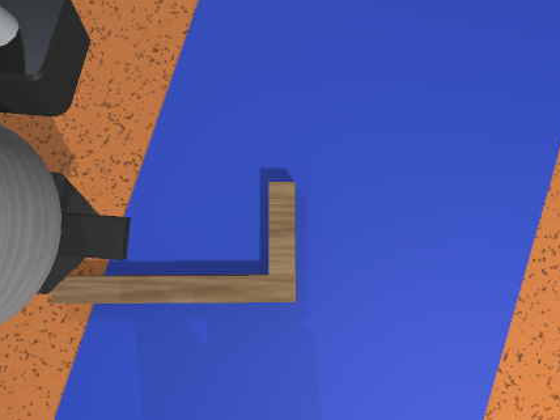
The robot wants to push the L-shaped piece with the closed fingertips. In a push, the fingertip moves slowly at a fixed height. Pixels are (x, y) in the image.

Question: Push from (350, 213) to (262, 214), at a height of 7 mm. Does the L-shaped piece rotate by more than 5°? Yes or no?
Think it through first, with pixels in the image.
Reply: In the image, it goes mostly left.
The center of mass is at (205, 271).
The push's line passes above the center of mass.
Pushing left, above the center of mass, turns it counterclockwise.
Answer: Yes
